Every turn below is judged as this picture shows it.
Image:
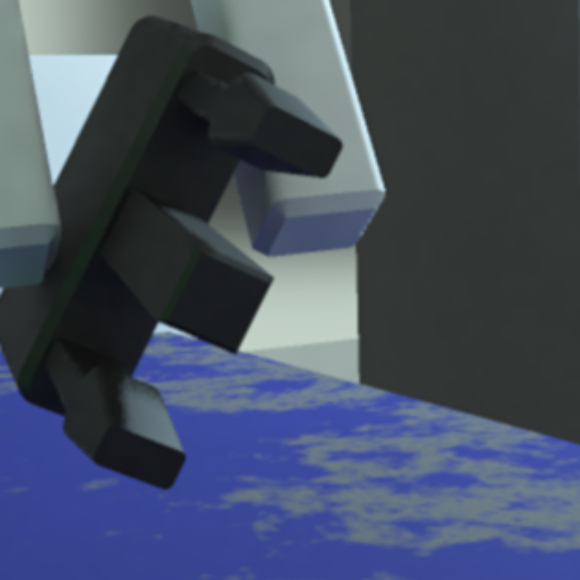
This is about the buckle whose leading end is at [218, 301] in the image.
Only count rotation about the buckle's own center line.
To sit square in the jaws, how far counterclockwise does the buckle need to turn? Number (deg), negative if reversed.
30
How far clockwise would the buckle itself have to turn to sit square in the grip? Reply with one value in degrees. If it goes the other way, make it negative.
-30
